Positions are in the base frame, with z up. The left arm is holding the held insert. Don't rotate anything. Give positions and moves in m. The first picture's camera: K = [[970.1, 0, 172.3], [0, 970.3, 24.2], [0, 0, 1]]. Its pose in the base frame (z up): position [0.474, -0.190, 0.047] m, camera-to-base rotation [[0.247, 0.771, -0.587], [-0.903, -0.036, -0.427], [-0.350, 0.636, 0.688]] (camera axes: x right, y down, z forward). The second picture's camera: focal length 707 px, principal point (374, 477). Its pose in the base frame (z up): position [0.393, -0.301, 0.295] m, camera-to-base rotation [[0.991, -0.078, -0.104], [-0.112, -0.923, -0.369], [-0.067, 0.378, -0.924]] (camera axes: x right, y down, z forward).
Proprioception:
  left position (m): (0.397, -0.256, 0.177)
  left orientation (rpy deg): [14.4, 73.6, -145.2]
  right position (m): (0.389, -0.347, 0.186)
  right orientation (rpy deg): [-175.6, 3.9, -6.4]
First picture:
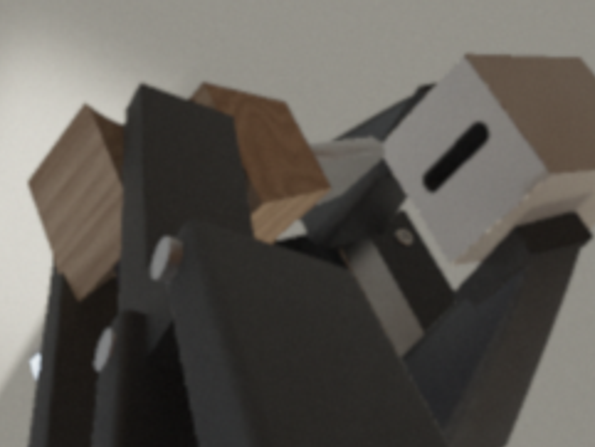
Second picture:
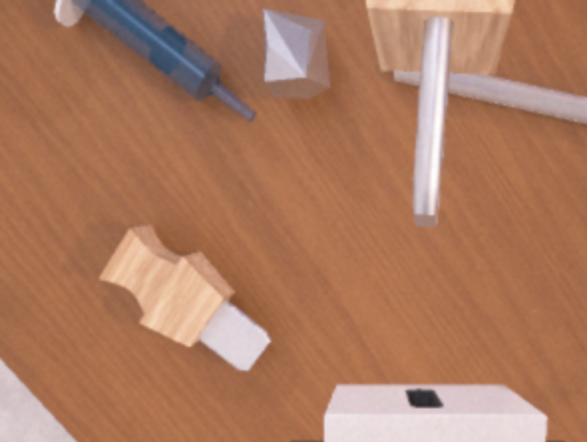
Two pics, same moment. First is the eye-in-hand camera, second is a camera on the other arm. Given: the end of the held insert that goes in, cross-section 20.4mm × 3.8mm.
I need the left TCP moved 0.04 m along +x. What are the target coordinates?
(0.437, -0.256, 0.177)
